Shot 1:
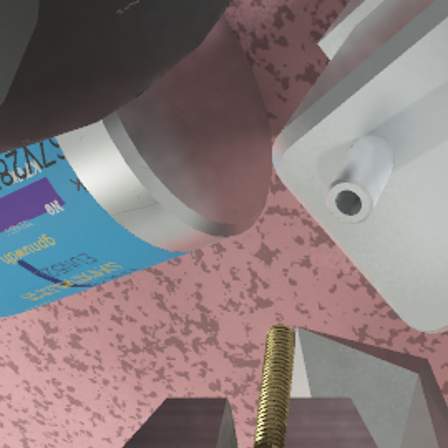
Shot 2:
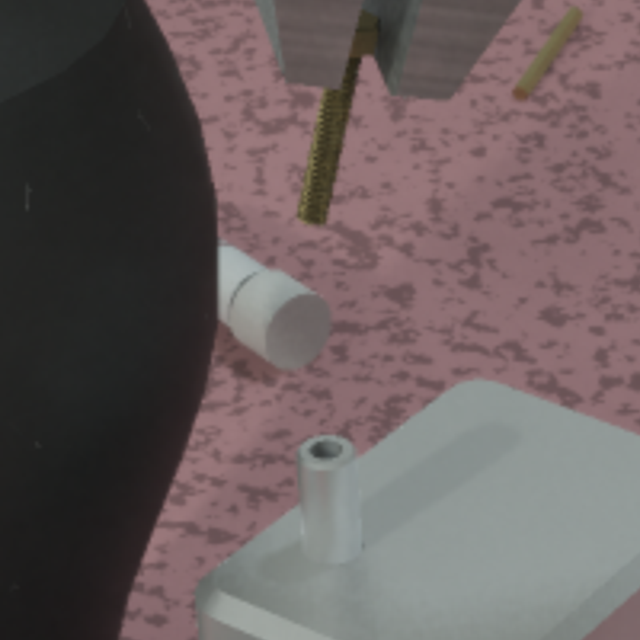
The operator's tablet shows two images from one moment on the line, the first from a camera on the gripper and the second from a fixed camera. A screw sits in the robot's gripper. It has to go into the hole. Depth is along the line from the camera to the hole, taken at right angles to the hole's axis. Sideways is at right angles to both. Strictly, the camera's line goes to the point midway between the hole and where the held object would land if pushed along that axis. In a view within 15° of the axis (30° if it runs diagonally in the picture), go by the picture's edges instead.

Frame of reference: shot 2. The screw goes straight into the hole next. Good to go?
No. Tilt the screw's tail end 14° left, pivoting on its tip. Then guide it straight in.
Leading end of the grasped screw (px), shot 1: [281, 335]
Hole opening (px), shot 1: [348, 203]
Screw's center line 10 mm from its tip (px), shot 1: [274, 403]
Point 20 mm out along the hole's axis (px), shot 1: [299, 297]
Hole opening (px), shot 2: [326, 449]
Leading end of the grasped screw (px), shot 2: [311, 218]
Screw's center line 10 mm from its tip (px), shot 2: [331, 122]
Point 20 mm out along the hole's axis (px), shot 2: [314, 272]
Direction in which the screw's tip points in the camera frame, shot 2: [-0.24, 0.76, 0.60]
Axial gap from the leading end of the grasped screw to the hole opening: 26 mm
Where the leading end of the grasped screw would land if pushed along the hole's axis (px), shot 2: [326, 452]
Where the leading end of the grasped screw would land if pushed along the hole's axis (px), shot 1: [348, 206]
